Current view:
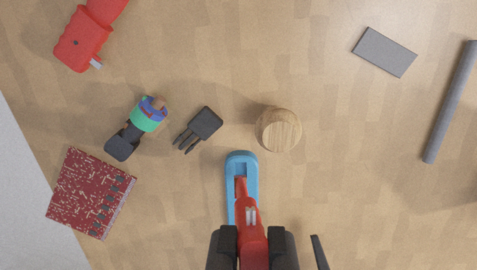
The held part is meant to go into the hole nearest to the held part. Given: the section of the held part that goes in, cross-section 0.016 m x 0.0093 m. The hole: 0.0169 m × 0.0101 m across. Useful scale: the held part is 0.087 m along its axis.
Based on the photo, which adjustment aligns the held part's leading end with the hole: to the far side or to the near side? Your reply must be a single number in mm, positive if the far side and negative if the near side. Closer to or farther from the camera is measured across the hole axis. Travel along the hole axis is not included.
0.2
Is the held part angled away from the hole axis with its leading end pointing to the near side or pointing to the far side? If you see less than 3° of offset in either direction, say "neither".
far side
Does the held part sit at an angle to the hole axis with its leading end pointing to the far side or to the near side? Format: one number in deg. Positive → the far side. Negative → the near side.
14
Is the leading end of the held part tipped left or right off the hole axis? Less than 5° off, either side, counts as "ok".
left
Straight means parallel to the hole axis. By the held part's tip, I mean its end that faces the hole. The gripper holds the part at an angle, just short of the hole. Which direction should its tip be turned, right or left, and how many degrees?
Right, 6 degrees
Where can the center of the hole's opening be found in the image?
(240, 170)
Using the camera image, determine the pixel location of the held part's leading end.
(239, 182)
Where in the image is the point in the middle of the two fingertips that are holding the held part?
(252, 239)
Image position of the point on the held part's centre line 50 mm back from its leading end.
(246, 217)
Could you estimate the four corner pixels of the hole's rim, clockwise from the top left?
(234, 162), (246, 162), (247, 179), (235, 179)
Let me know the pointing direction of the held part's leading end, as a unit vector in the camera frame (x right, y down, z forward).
[-0.07, -0.22, 0.97]
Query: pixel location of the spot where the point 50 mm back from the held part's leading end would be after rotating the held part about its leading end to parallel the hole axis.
(235, 233)
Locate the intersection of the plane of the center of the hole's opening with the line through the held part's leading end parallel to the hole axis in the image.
(240, 170)
